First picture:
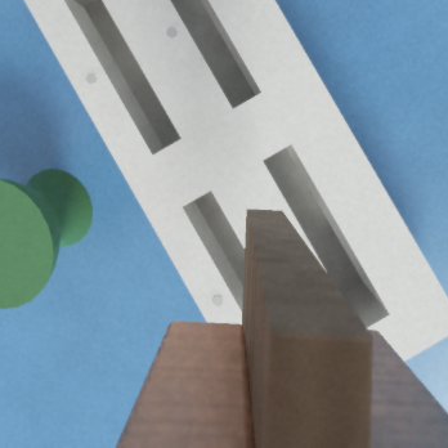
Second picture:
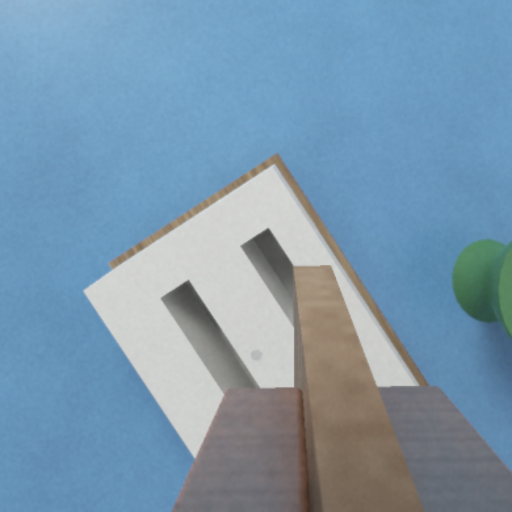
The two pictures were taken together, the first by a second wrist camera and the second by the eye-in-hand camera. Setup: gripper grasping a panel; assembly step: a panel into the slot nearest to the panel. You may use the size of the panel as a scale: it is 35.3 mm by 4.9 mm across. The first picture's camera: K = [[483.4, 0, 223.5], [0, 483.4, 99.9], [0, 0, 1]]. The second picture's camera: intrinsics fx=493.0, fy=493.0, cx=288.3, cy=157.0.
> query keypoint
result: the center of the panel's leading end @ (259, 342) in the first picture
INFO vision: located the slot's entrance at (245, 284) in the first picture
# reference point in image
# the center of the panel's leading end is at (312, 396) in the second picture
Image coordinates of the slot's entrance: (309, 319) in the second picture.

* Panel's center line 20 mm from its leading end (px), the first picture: (270, 431)
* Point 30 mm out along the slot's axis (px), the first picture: (255, 369)
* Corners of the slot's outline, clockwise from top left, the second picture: (239, 245), (268, 227), (377, 393), (349, 411)
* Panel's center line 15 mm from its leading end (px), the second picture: (324, 479)
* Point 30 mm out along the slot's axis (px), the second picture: (321, 405)
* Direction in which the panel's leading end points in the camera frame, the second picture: [-0.03, -0.08, 1.00]
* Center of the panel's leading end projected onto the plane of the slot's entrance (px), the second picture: (304, 326)
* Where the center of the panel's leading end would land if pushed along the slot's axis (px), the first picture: (249, 277)

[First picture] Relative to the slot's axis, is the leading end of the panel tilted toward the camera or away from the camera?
Away

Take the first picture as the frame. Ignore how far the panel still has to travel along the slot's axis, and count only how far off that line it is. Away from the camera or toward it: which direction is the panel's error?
Toward the camera.

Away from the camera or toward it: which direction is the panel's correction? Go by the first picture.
Away from the camera.

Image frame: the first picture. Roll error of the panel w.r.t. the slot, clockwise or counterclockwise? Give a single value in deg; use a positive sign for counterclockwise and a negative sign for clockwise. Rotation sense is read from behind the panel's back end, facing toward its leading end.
-32.5

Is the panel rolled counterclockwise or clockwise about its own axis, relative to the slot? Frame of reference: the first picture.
Clockwise

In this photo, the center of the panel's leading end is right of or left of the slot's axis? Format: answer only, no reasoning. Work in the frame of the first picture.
Right

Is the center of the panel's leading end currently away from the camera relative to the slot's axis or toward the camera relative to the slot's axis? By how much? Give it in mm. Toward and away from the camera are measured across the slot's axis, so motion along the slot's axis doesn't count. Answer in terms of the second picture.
Away, 1.1 mm

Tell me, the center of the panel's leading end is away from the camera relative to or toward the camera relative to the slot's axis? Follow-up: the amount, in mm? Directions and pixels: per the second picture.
Away, 1.1 mm
